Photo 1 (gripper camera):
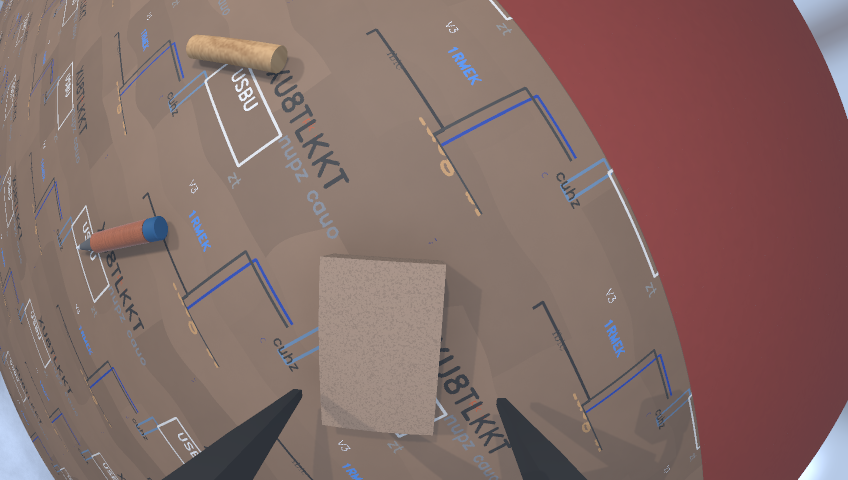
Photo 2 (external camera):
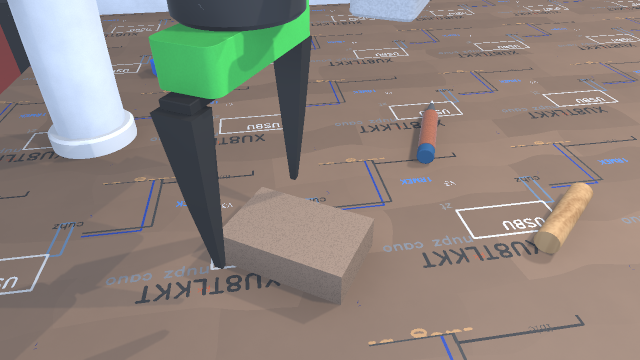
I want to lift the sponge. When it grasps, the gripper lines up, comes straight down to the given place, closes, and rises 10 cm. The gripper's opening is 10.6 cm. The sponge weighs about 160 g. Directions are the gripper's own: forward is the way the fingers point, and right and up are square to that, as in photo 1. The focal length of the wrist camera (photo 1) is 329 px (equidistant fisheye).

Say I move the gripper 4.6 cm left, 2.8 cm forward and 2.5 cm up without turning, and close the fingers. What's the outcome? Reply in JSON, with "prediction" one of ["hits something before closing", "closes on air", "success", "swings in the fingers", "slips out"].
{"prediction": "hits something before closing"}
